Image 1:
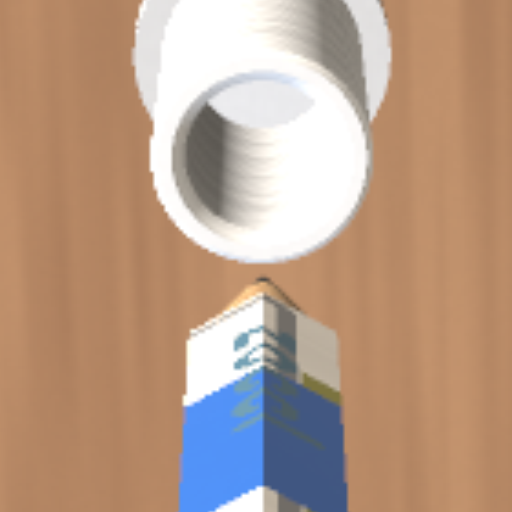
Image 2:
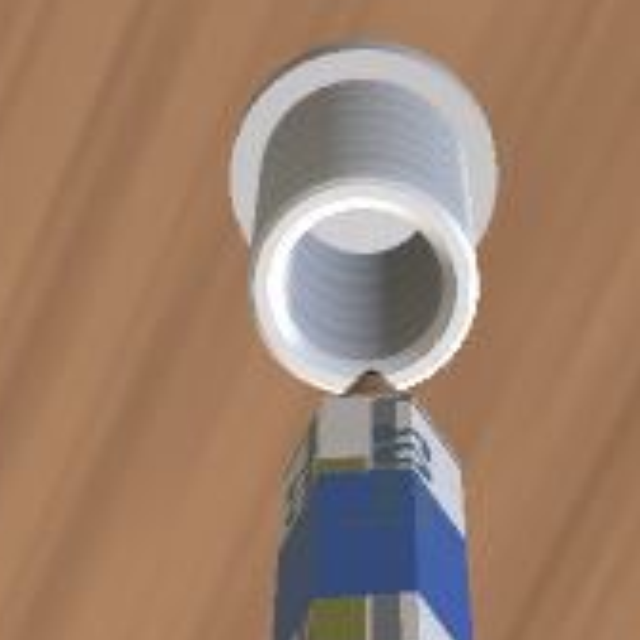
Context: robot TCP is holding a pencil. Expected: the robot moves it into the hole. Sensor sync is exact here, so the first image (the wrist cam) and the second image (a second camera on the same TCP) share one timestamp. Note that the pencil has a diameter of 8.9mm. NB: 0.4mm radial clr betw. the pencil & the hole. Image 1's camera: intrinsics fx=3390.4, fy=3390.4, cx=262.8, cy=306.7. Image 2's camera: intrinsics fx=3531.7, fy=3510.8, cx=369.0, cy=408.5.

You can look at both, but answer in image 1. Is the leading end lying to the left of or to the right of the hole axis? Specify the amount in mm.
0.1 mm right

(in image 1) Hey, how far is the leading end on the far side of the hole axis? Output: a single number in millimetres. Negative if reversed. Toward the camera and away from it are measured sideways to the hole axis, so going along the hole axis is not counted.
1.3

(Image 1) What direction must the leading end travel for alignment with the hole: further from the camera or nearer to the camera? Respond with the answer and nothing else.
Nearer

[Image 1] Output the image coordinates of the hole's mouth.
[262, 159]

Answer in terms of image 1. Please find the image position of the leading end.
[263, 284]

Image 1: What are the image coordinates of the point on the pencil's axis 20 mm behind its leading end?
[263, 405]

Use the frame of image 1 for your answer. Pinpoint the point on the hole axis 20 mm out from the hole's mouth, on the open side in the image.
[262, 256]

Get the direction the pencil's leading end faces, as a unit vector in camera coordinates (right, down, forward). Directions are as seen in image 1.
[0.00, -0.32, 0.95]

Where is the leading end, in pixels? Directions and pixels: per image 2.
[371, 376]

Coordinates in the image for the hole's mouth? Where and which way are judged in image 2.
[362, 289]

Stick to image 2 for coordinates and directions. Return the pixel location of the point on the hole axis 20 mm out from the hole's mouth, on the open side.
[361, 392]

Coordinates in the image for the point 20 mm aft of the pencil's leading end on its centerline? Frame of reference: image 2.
[371, 501]

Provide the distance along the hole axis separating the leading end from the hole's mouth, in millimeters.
21.0

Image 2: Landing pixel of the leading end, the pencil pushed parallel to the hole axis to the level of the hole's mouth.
[371, 269]

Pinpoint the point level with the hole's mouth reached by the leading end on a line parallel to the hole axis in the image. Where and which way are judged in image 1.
[263, 180]
